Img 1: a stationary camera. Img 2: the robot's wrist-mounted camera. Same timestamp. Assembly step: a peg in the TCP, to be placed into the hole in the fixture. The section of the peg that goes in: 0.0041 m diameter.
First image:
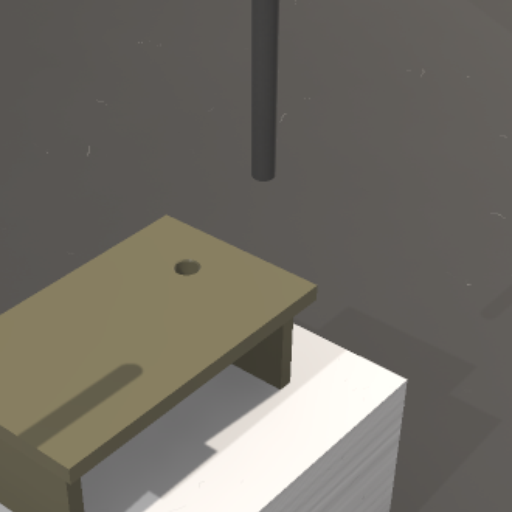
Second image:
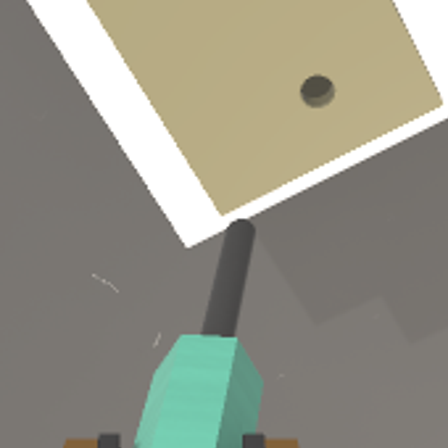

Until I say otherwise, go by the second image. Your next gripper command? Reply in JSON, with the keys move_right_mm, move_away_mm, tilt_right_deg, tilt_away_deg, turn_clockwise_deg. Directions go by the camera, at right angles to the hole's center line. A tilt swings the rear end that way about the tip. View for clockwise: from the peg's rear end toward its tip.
{"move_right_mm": 12.8, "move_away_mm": -8.2, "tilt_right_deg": 7, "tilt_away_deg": 5, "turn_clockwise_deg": 0}
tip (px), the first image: [263, 175]
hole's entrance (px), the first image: [186, 267]
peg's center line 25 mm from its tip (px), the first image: [265, 41]
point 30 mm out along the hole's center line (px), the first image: [182, 117]
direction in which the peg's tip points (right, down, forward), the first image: [0.01, 0.66, 0.75]
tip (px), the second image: [241, 231]
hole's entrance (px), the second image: [317, 91]
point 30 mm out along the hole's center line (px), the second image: [334, 186]
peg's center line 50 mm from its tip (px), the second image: [197, 429]
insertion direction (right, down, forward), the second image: [0.00, -0.57, 0.82]
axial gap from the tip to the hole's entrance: 23.4 mm
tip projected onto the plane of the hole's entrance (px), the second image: [235, 155]
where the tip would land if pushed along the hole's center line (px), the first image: [260, 290]
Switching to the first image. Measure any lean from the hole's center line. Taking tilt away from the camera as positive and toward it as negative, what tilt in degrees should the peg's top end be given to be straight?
+8°
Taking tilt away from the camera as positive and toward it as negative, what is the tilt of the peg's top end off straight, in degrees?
-8°
